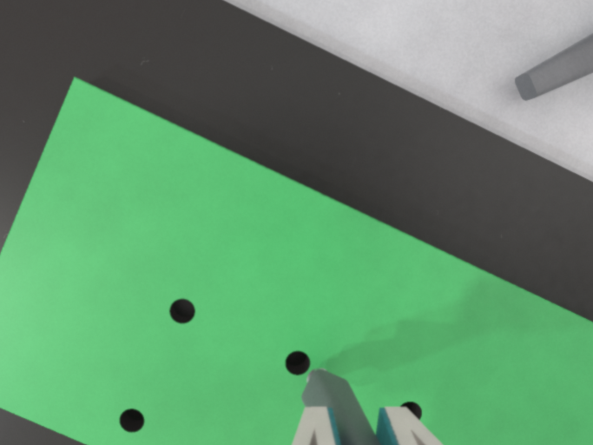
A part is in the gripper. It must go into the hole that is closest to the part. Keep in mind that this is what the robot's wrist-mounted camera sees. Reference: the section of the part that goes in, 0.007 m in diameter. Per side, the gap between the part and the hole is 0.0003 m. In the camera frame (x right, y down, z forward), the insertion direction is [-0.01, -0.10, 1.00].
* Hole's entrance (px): (297, 363)
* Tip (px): (318, 379)
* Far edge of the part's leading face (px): (322, 389)
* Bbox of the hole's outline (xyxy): [285, 350, 310, 375]
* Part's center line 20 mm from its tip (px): (337, 413)
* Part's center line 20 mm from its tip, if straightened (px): (332, 413)
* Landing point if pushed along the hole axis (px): (316, 372)
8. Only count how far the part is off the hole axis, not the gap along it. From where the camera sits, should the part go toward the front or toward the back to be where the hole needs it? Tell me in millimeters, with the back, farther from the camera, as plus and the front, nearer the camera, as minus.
-4.7 mm
